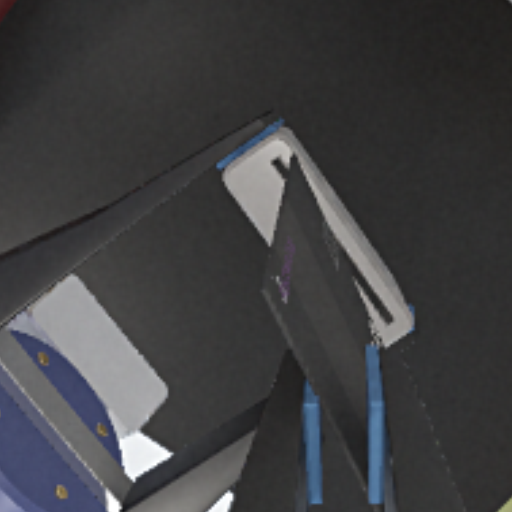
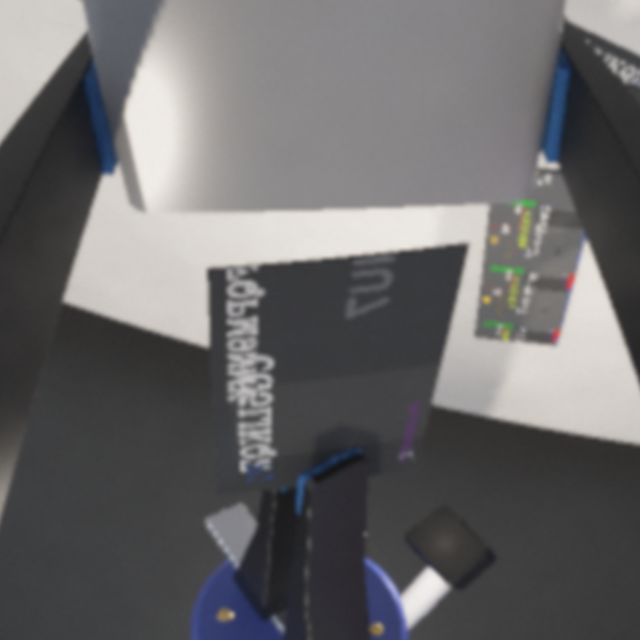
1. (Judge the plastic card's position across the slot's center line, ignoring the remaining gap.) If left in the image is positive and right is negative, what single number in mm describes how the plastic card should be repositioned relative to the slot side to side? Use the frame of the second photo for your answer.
+2.2 mm
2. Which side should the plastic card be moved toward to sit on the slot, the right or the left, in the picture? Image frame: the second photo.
left
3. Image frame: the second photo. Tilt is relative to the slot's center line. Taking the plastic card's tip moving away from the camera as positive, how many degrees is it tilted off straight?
7°
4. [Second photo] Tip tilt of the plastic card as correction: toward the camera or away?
As correction, the tip should be tilted 7° toward the camera.
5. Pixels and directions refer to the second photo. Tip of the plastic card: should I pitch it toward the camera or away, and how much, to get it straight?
Toward, 7°
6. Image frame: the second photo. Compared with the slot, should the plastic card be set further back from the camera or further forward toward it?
Further forward
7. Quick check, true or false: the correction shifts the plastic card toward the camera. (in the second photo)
True
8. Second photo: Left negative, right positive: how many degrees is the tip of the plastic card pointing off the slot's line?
5°
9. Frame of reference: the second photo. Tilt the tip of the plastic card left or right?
Left
